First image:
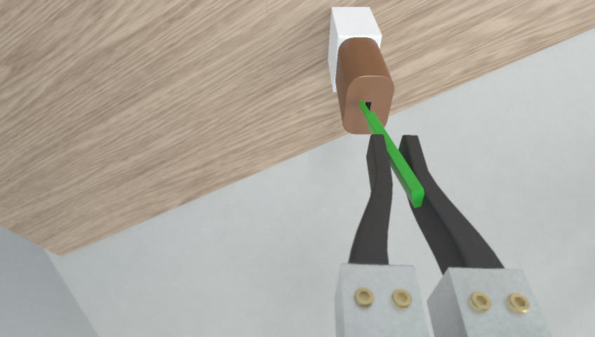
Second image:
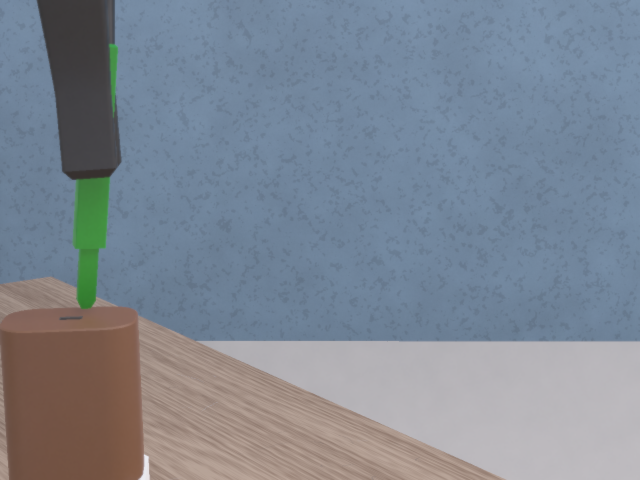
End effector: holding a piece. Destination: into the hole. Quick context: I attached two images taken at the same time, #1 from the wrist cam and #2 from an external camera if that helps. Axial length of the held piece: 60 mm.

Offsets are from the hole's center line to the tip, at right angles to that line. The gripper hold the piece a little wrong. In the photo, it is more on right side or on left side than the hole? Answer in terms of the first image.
Left side

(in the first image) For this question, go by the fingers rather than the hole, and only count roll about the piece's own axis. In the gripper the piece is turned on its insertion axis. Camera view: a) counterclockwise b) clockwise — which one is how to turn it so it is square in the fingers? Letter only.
b

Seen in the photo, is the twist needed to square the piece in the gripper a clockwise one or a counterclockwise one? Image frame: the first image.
It's a clockwise twist.

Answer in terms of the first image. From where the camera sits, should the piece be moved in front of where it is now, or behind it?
behind

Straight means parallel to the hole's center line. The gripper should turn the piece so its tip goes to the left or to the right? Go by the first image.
So the tip goes to the right.

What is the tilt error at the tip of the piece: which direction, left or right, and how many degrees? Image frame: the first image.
Left, 8.9°

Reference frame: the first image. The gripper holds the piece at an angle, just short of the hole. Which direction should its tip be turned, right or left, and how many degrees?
Right, 8.9 degrees

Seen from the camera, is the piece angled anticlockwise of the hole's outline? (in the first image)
Yes

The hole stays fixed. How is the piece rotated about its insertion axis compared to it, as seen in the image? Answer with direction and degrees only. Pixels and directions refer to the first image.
counterclockwise 18.1 degrees

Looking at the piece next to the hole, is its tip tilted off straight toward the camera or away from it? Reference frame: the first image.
Its tip is tilted off away from the camera.
